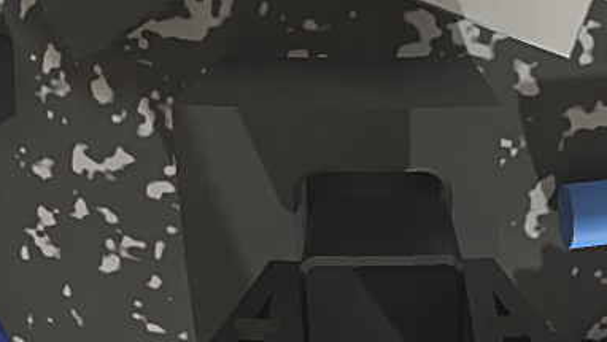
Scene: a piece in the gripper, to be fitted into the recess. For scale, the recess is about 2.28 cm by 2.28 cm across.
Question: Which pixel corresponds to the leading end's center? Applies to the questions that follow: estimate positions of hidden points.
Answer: (381, 254)
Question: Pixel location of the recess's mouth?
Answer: (373, 239)
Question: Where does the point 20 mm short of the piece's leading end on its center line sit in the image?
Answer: (383, 325)
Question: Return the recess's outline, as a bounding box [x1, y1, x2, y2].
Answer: [298, 172, 446, 297]
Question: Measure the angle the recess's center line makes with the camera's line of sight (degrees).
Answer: 26°
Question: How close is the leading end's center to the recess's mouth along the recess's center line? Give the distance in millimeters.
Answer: 6.2 mm
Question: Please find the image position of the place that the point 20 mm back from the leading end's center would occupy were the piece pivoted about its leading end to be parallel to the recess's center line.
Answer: (383, 325)
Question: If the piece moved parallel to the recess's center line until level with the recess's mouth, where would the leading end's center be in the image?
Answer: (380, 237)
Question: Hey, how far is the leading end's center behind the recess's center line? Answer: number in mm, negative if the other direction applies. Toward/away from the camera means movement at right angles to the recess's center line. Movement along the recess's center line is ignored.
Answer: -0.3
